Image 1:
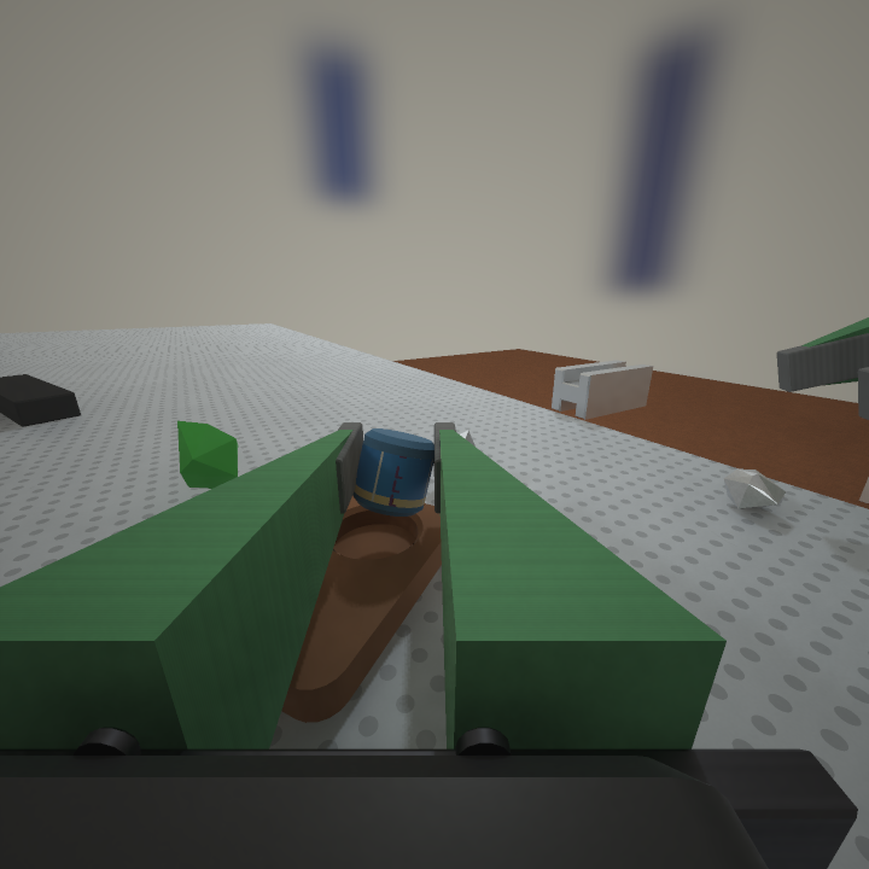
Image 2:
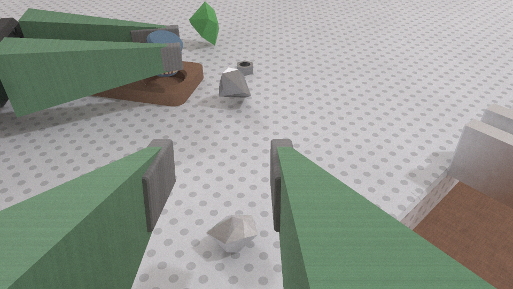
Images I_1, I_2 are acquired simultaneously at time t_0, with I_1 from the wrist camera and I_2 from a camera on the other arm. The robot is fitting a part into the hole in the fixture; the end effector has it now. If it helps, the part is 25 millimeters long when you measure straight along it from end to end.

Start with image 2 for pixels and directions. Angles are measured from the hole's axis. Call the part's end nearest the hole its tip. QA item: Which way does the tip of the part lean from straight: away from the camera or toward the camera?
The tip leans 14° away from the camera.
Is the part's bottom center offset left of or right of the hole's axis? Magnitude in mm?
1.0 mm left
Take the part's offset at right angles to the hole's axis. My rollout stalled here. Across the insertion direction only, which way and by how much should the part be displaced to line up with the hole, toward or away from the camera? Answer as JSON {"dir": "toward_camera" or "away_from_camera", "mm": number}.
{"dir": "away_from_camera", "mm": 4.9}
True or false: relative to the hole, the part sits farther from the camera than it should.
False
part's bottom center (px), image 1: [387, 505]
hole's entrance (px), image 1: [374, 528]
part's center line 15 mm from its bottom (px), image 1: [396, 463]
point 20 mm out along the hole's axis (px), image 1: [371, 477]
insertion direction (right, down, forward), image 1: [0.00, 0.94, 0.33]
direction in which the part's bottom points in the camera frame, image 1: [-0.22, 0.97, 0.08]
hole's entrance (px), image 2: [164, 76]
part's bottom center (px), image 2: [161, 67]
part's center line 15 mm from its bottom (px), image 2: [163, 50]
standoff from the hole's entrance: 9.5 mm
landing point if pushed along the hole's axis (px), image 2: [163, 79]
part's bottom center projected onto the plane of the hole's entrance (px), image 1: [388, 529]
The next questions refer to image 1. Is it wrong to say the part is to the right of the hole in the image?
No
